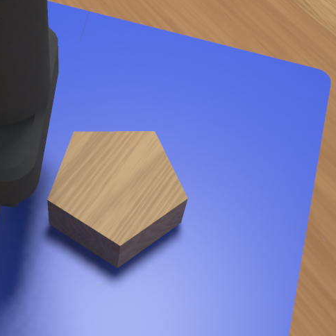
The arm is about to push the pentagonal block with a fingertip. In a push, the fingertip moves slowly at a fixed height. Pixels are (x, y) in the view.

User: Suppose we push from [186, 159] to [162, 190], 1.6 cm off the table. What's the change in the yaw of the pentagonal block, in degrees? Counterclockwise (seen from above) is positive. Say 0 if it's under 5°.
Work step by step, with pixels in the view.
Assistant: In the view, it goes mostly down.
The center of mass is at [115, 192].
The push's line passes right of the center of mass.
Pushing down, right of the center of mass, turns it clockwise.
Answer: -25
